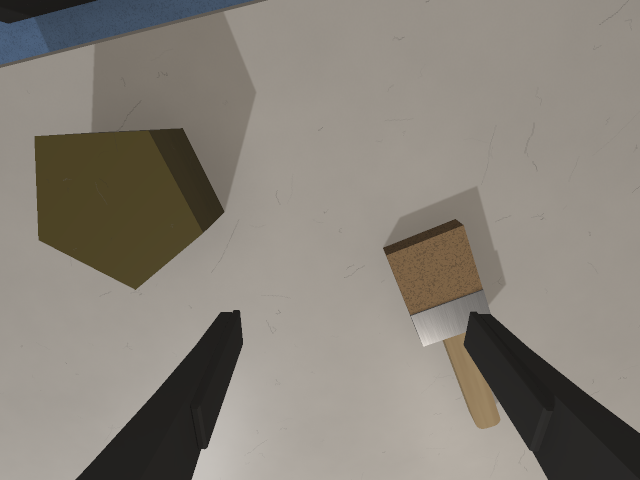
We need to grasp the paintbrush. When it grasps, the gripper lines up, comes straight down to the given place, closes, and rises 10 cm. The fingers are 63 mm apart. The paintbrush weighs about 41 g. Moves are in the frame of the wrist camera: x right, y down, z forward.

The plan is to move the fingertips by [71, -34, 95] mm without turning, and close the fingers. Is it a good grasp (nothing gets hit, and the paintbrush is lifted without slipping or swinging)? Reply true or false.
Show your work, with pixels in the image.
Open fingertips: [404, 222] and [513, 223]
Their height above the table: 8 mm
Way in: clear.
The fingers overlap it by 4 mm from their tips.
They meet a corner or a slope.
That's too steep for friction to hold.
Answer: false

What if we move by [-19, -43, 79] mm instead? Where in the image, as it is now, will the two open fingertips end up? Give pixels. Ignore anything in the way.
[242, 205] and [361, 206]

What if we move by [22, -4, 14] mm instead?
[321, 303] and [515, 304]

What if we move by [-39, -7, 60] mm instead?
[189, 276] and [324, 277]
